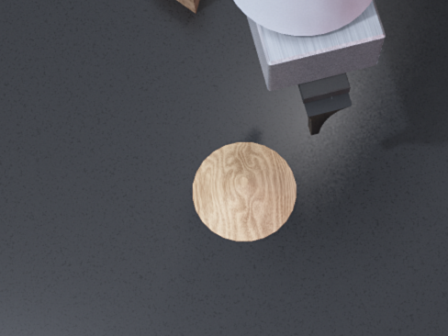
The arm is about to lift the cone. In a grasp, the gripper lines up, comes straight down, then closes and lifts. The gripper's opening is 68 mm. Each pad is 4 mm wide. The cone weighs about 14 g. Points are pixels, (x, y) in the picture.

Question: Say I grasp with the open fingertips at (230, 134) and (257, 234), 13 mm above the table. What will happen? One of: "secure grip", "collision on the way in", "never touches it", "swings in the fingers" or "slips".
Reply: slips
